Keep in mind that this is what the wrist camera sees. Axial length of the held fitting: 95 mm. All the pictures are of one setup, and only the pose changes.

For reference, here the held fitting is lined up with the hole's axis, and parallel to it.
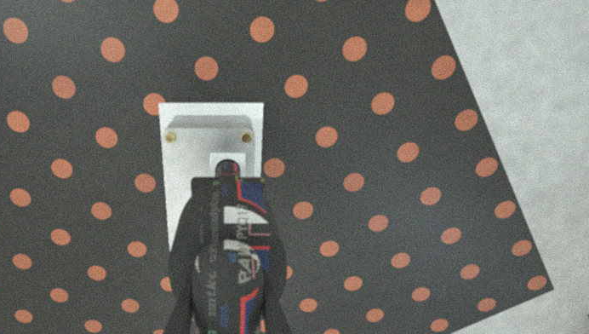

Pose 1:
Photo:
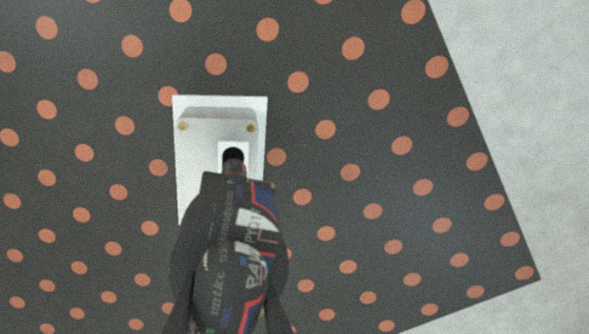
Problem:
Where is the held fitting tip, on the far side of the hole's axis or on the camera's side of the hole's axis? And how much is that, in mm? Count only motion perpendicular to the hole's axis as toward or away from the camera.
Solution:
camera's side, 2.0 mm
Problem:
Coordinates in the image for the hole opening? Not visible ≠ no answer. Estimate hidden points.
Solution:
(232, 166)
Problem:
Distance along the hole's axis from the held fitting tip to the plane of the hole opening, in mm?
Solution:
21.2 mm

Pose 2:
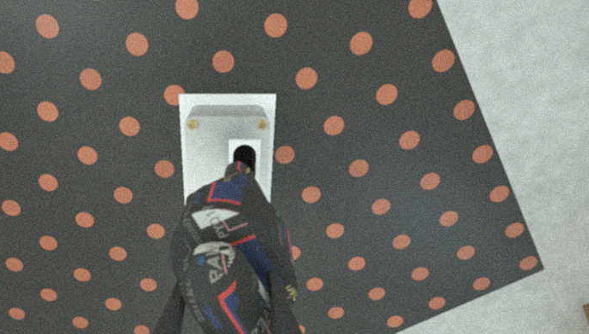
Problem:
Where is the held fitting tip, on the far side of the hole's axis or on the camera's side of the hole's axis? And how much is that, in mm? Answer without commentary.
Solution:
far side, 1.6 mm
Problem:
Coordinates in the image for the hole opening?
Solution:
(244, 165)
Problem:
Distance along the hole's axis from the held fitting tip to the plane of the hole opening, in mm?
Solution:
18.4 mm

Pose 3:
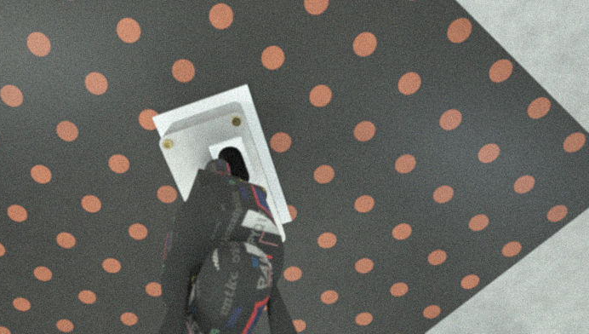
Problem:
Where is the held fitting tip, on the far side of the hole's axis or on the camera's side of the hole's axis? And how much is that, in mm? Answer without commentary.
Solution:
far side, 4.4 mm
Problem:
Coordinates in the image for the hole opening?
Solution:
(233, 167)
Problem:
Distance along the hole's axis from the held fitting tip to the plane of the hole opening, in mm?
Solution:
7.2 mm
